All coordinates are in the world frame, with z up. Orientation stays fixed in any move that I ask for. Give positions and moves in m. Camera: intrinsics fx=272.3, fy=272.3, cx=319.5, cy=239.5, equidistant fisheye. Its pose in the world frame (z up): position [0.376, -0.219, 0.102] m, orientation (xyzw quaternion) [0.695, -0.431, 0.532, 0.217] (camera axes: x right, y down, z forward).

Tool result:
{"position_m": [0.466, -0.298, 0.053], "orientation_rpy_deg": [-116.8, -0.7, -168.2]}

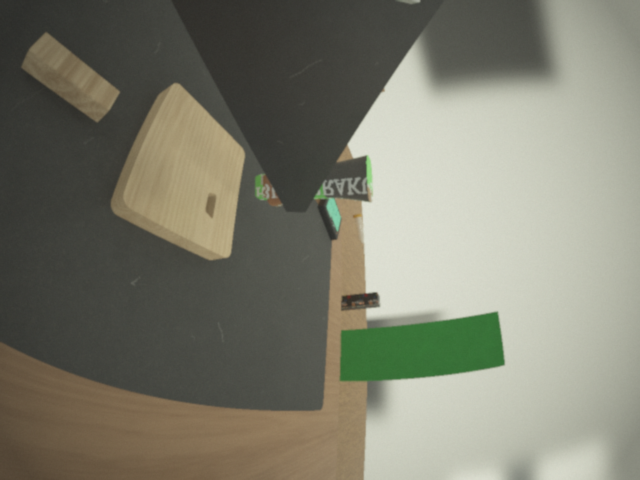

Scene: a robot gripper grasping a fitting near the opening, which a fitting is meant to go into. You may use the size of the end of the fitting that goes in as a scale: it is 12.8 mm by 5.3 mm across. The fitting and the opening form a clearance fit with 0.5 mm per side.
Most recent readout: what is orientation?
[-116.8, -0.7, -168.2]
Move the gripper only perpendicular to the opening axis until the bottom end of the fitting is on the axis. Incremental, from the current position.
[-0.009, 0.006, 0.000]
